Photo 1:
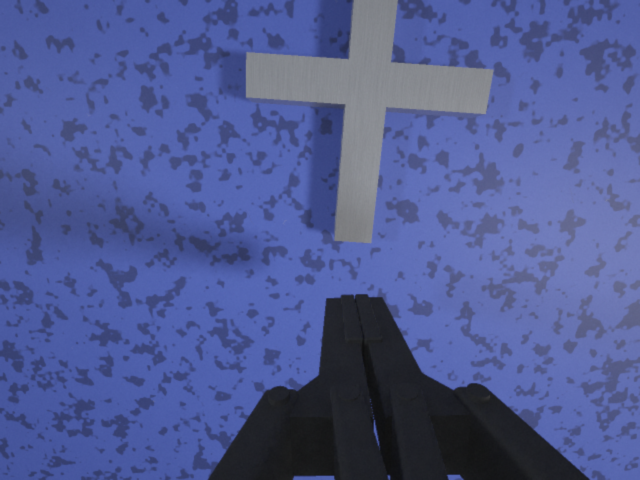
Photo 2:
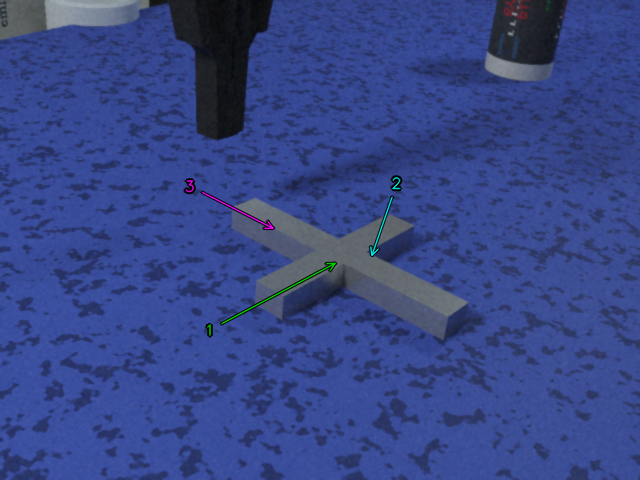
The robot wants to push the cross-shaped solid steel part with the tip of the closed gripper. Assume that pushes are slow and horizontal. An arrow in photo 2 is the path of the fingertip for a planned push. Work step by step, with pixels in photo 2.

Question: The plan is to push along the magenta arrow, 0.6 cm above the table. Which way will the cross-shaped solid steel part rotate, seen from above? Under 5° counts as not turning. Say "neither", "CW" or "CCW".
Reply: Center of mass: [340, 262]
Path: [202, 192] to [273, 228]
The line of the push goes through the center of mass.
That leaves almost no lever to turn it.
Answer: neither
